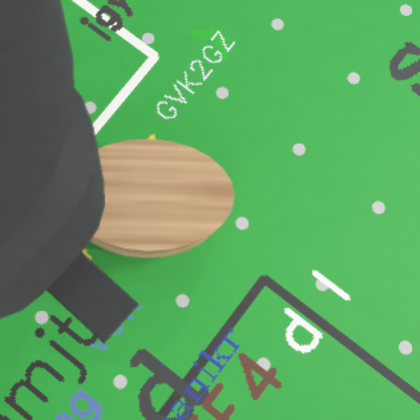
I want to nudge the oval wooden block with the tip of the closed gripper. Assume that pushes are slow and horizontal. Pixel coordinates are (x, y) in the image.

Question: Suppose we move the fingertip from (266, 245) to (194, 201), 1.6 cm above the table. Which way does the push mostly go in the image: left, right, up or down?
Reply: left

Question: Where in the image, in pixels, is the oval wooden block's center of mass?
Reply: (146, 201)

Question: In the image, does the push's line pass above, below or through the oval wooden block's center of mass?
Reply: Above it

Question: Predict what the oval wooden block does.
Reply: It slides, and turns counterclockwise by about 10° (seen from above).
